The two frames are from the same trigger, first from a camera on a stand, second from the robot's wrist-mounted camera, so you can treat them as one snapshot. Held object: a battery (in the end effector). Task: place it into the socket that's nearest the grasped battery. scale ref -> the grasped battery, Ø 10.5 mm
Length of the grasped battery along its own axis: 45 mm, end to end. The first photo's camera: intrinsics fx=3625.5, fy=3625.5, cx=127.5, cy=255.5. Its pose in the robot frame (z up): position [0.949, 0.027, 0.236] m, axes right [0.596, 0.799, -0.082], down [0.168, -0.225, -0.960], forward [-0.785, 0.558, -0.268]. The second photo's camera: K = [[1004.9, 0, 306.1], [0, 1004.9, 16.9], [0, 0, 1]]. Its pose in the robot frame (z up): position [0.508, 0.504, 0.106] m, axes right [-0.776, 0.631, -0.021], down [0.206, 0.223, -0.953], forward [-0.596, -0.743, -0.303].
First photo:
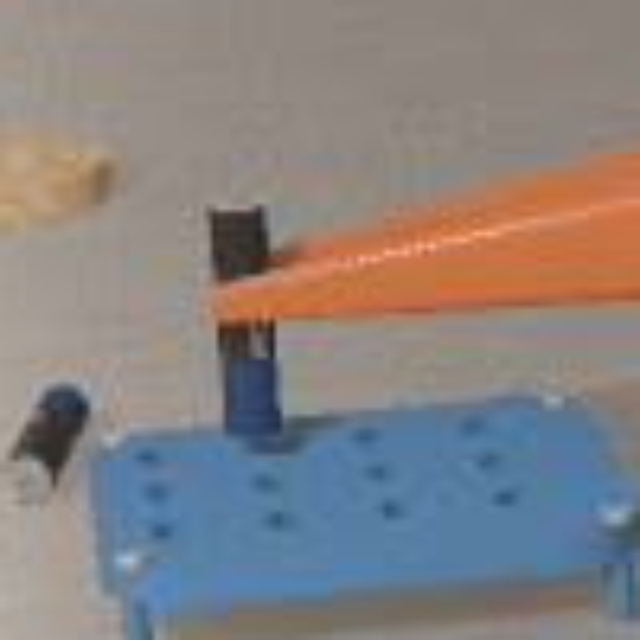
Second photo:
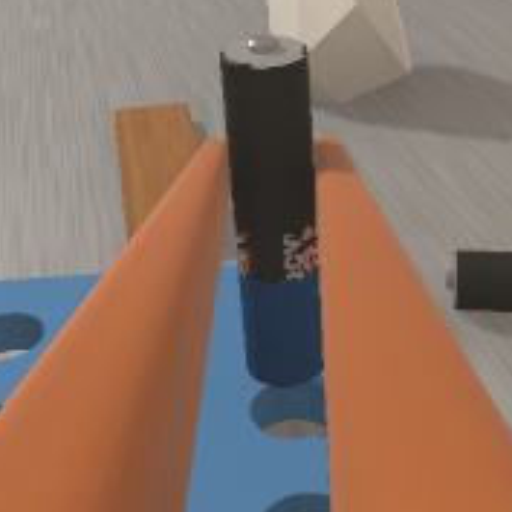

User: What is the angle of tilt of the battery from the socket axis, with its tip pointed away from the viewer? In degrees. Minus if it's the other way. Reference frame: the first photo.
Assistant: 2.0
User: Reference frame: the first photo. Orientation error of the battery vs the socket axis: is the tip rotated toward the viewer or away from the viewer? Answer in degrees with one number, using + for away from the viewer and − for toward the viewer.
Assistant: 2.0
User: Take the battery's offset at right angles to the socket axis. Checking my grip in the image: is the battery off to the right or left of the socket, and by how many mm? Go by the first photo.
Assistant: Left, 4.2 mm
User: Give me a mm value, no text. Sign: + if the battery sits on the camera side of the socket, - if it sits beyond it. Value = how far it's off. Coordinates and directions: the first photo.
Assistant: 0.9
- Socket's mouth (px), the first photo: [277, 445]
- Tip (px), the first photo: [253, 430]
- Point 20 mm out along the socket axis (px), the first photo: [269, 343]
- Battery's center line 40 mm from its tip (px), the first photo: [238, 224]
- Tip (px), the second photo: [286, 363]
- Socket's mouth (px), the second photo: [294, 408]
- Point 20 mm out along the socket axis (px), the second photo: [290, 271]
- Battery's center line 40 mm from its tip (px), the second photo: [265, 80]
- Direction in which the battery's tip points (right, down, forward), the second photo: [0.06, 0.95, 0.31]
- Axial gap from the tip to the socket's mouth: 3.7 mm
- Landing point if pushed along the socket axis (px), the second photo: [287, 386]
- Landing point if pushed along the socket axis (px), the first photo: [254, 448]
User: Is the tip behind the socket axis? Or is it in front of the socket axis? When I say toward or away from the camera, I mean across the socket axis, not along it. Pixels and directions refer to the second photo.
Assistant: Behind
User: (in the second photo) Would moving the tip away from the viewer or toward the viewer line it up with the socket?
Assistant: Toward
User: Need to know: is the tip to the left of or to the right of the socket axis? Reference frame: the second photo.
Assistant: Left
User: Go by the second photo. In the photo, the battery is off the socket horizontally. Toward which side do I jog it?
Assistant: The right side
